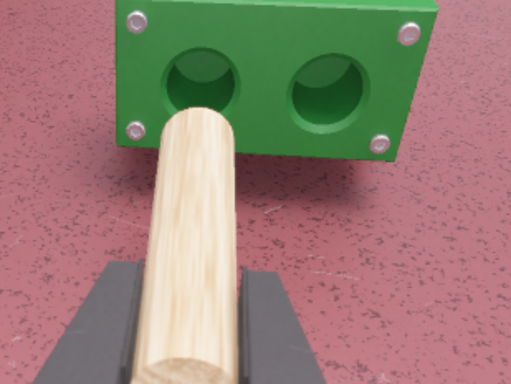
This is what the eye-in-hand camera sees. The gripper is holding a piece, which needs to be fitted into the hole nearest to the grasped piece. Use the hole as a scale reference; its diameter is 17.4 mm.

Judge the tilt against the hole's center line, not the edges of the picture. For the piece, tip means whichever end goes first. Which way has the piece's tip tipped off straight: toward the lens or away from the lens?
Toward the lens, by 2°.

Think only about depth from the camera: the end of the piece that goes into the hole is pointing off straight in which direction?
Toward the camera

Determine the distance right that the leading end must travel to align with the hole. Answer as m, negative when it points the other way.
0.000

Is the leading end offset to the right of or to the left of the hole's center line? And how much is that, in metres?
0.000 m

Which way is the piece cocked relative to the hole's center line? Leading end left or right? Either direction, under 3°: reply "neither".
neither

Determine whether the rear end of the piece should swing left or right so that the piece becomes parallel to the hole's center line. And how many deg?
left, 1°

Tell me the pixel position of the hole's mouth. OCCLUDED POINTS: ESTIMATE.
(200, 88)

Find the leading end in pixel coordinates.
(197, 142)

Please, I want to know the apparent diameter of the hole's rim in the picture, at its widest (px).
69 px

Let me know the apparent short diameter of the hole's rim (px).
67 px

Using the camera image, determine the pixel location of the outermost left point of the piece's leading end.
(161, 139)

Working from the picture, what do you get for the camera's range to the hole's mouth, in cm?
19.3 cm

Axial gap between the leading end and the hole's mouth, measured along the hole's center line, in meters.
0.029 m

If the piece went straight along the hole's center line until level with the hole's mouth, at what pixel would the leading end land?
(202, 88)

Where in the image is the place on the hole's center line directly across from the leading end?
(195, 142)

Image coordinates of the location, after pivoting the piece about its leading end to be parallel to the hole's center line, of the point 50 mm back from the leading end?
(185, 277)

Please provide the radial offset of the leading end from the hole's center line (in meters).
0.000 m
